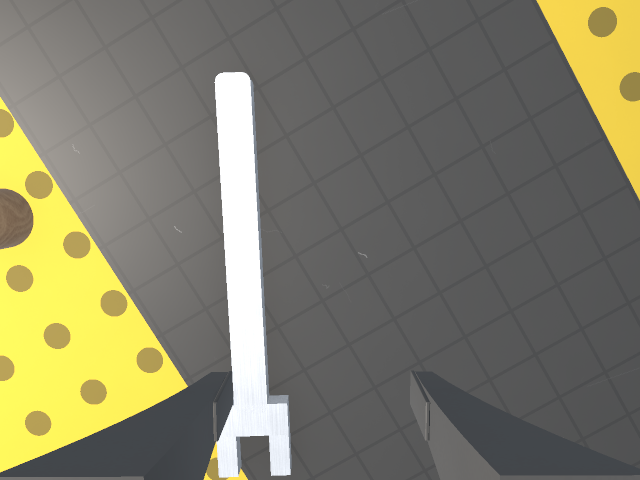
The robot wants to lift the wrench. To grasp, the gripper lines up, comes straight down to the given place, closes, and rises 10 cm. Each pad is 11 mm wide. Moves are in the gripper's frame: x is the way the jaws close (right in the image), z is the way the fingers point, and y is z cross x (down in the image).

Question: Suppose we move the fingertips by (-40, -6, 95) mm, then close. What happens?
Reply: It's held firmly, and lifts cleanly.

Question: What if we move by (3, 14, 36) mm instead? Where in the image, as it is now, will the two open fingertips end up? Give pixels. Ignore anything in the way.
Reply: (258, 384) and (401, 384)
